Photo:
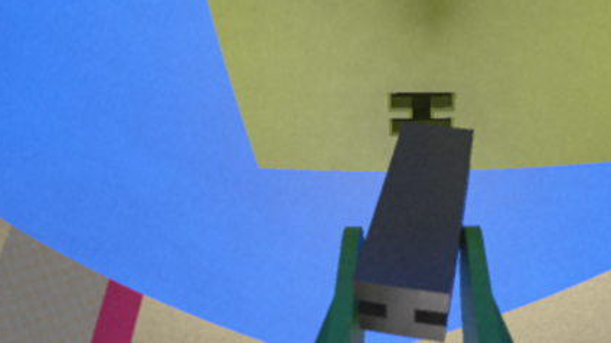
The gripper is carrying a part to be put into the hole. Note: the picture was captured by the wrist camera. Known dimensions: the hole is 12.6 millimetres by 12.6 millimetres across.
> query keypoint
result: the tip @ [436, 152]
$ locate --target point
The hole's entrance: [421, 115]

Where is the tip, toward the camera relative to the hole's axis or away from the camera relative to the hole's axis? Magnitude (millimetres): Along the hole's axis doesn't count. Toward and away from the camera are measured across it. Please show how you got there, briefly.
Tip at [436, 152], hole at [421, 115]
Gap along the axis ≈ 16.8 mm
Pushed straight in, it lands at [433, 85]
Its miss has a component of 29.5 px toward the camera
Scale that way ≈ 3.33 px/mm
Offset = 29.5 / 3.33 = 8.9 mm
Answer: toward, 8.9 mm
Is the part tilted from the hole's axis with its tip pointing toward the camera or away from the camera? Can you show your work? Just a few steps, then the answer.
If it were straight, the part would be seen about 53° from end-on
It's seen about 41° from end-on
Its back end leans 53 - 41 = 12° toward the camera, so its tip points away from the camera
Answer: away
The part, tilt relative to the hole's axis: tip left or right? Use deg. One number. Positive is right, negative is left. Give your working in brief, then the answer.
Tip at [436, 152]
30 mm back along its center line: [406, 289]
If it were straight, that would be at [444, 312]
The difference has a component of 37.0 px left
At about 7.25 px/mm, that's 37.0 / 7.25 = 5.1 mm
Its back end leans asin(5.1 / 30) = 10° that way, so its tip points right
Answer: +10
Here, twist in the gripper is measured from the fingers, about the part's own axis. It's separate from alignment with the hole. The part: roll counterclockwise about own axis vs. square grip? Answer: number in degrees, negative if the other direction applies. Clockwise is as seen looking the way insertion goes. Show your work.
Across its tip, its midline runs from [402, 148] to [471, 156]
Square in the fingers, that would run from [402, 149] to [471, 155]
So it's rolled about 1° clockwise
Answer: -1
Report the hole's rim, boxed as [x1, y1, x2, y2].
[390, 94, 453, 134]
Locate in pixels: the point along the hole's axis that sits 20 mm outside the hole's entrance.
[423, 195]
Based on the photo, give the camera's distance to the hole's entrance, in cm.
11.6 cm
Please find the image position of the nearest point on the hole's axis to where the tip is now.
[423, 181]
